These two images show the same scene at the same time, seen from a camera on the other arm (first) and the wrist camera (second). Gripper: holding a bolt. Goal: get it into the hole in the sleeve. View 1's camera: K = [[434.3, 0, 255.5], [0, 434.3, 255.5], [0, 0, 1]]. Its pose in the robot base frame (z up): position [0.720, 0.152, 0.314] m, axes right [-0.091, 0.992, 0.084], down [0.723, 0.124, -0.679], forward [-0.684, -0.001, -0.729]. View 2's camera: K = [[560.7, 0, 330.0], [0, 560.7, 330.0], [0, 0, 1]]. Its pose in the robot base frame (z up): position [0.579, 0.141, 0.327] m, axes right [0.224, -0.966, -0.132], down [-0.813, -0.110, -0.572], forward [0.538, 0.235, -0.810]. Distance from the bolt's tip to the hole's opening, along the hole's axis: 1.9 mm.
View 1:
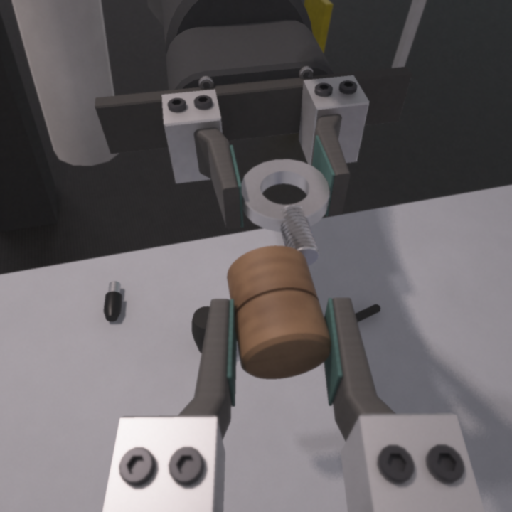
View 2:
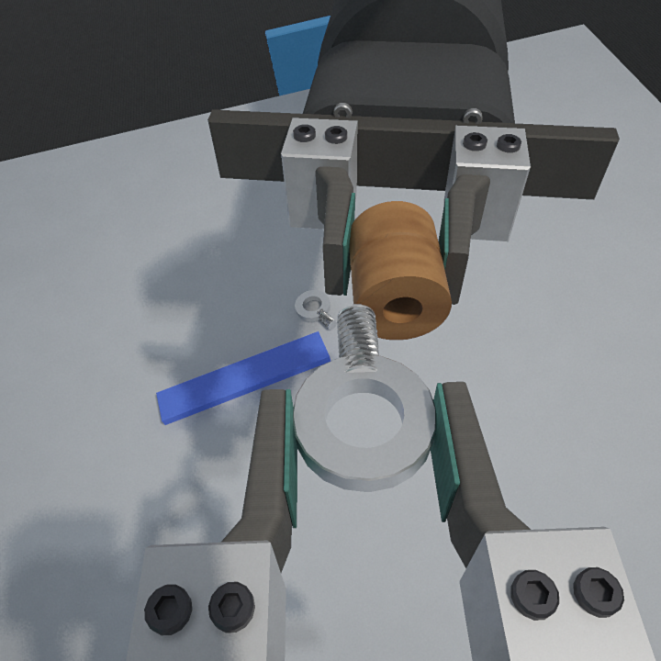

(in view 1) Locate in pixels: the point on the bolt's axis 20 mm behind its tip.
x=287, y=203
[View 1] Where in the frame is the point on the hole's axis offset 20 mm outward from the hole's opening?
x=254, y=215
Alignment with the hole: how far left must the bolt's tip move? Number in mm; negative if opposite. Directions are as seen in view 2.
-10
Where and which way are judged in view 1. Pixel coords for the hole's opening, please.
x=267, y=272
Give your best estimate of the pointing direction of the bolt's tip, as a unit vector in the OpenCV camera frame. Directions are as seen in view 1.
[0.17, 0.77, -0.62]
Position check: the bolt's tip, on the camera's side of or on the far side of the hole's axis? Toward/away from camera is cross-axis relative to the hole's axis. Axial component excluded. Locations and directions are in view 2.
camera's side
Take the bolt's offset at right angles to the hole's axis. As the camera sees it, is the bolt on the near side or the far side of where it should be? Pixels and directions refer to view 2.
the near side
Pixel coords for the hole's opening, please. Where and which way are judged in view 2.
x=402, y=310
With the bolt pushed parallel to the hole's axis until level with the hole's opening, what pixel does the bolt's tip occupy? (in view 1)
x=306, y=264
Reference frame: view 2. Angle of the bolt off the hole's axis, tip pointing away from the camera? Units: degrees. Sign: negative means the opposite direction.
0
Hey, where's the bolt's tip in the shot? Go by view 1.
x=304, y=258
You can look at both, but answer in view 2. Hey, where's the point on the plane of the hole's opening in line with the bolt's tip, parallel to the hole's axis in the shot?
x=355, y=309
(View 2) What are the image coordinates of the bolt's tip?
x=356, y=315
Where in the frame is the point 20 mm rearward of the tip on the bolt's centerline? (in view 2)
x=362, y=399
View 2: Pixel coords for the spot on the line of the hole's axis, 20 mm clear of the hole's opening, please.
x=414, y=391
